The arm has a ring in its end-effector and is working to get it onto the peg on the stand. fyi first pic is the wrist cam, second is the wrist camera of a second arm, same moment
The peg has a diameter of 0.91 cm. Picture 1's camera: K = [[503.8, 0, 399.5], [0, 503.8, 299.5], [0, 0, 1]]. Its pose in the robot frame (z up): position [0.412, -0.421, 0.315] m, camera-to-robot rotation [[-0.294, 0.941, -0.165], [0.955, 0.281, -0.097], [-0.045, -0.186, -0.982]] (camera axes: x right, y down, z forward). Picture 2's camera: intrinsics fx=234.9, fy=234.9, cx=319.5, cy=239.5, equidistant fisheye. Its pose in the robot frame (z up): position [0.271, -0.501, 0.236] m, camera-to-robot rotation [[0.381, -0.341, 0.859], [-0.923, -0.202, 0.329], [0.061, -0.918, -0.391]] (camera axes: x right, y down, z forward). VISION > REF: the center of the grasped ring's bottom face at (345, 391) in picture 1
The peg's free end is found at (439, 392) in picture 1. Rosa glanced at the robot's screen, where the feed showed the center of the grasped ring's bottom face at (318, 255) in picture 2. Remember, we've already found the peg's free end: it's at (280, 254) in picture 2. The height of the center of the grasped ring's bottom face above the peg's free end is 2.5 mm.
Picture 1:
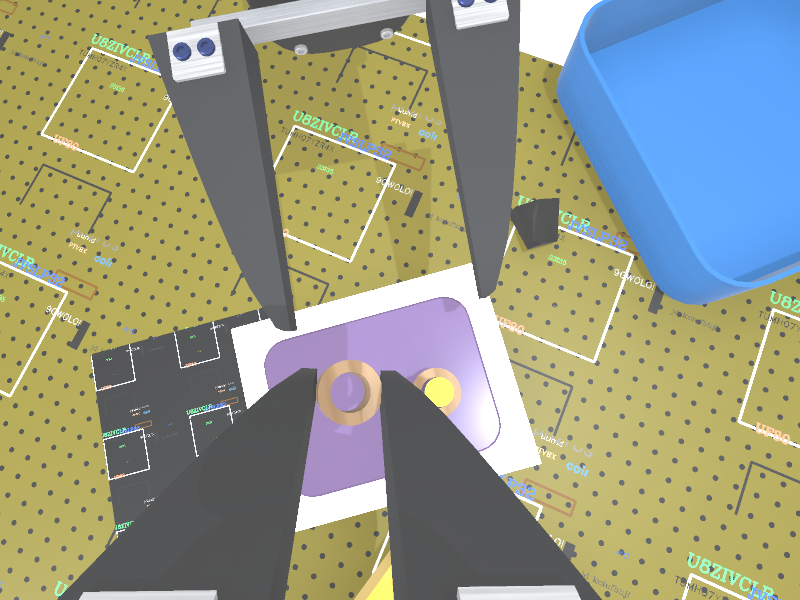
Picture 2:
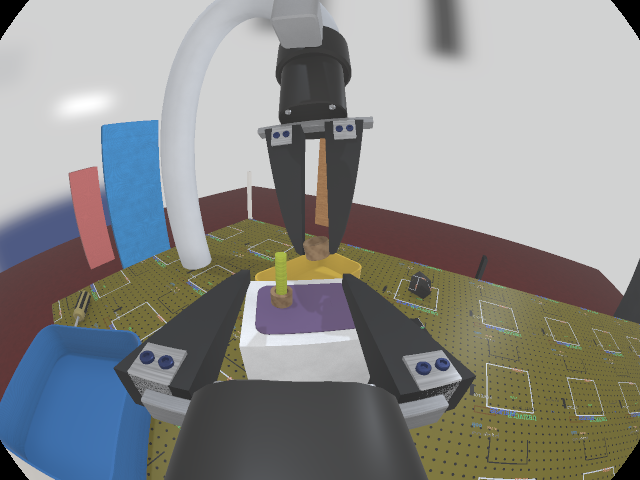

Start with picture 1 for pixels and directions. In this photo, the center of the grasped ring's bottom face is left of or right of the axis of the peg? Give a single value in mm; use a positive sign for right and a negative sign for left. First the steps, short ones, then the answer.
Leading end at (345, 391), peg at (439, 392)
Gap along the axis ≈ 2.5 mm
Pushed straight on, it lands at (347, 391)
Its miss has a component of 92.4 px left
Scale that way ≈ 3.18 px/mm
Offset = 92.4 / 3.18 = 29.1 mm
Answer: -29.1

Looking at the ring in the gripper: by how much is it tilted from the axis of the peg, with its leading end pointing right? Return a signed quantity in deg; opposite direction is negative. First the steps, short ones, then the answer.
Leading end at (345, 391)
10 mm back along its center line: (349, 392)
If it were straight, that would be at (340, 391)
The difference has a component of 9.2 px right
At about 3.42 px/mm, that's 9.2 / 3.42 = 2.7 mm
Its tail end leans asin(2.7 / 10) = 16° that way, so its leading end points left
Answer: -16
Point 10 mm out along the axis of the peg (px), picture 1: (440, 391)
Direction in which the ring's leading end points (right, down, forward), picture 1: [-0.22, 0.16, 0.96]
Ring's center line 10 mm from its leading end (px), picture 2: (315, 243)
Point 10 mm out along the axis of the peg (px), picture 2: (280, 242)
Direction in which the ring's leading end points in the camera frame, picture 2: [0.21, 0.92, 0.34]
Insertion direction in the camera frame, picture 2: [-0.06, 0.92, 0.39]
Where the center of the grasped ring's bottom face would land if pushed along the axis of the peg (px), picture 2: (318, 258)

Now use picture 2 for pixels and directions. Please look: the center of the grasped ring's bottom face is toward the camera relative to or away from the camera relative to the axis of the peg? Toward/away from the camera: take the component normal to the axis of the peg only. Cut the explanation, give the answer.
Toward

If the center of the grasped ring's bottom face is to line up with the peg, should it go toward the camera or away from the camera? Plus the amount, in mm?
Away, 4.7 mm

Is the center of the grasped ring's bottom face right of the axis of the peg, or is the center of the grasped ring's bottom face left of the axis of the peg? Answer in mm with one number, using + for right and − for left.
28.6

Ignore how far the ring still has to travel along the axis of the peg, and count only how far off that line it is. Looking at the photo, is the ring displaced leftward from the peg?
No
